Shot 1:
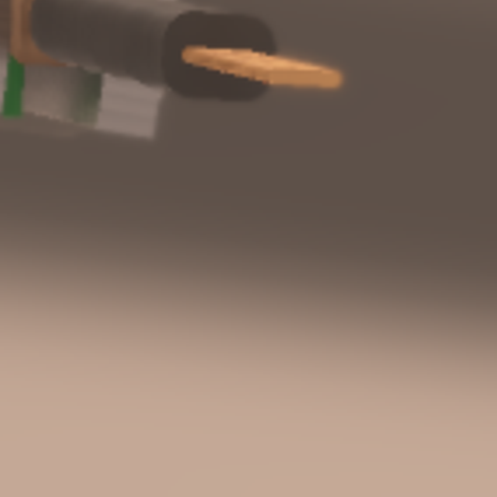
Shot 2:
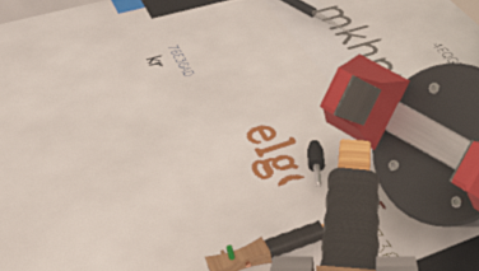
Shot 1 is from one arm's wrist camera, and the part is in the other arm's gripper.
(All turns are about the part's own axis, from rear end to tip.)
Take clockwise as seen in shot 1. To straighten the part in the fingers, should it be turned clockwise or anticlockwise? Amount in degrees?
6.3° clockwise

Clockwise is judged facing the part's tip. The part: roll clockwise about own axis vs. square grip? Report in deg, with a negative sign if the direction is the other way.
-6.3

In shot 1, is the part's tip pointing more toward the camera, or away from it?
Toward
